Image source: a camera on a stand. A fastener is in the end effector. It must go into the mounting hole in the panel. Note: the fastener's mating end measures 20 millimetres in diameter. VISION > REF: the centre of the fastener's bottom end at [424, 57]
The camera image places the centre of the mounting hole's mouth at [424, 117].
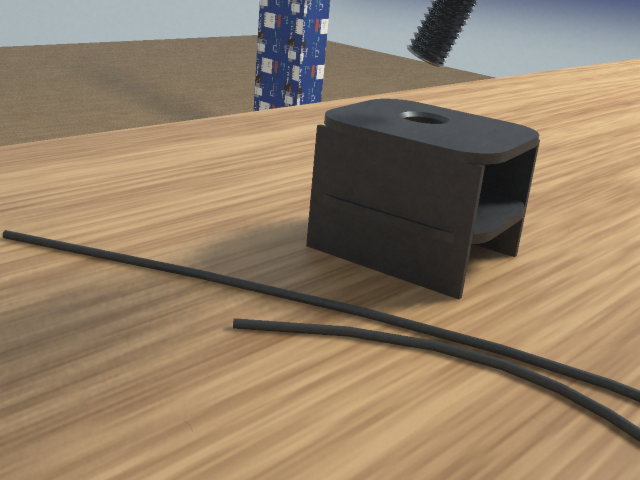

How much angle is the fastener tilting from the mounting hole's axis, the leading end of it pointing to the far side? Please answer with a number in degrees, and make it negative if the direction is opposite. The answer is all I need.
2

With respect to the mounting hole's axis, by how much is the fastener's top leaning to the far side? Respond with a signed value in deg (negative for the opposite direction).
-2

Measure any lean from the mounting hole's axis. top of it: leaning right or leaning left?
right

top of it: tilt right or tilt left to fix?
left

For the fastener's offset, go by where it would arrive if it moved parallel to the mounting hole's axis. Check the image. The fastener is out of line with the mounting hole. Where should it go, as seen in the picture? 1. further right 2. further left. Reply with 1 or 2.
1

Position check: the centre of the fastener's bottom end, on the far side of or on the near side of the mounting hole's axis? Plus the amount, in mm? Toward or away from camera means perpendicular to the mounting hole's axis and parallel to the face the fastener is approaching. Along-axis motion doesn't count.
Hard to tell from this view: somewhere between 8.0 mm to the near side and 2.0 mm to the far side. A closer look or another angle would help.
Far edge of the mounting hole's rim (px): [425, 113]
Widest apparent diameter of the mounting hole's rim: 42 px
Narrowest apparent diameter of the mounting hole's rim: 9 px
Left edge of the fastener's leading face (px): [407, 48]
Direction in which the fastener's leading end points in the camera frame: [-0.43, 0.80, 0.42]
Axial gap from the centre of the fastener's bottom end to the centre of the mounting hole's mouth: 28.5 mm
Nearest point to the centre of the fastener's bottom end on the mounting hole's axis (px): [432, 57]
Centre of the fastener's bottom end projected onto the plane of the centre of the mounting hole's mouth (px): [416, 117]
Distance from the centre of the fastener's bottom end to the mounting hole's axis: 4.6 mm
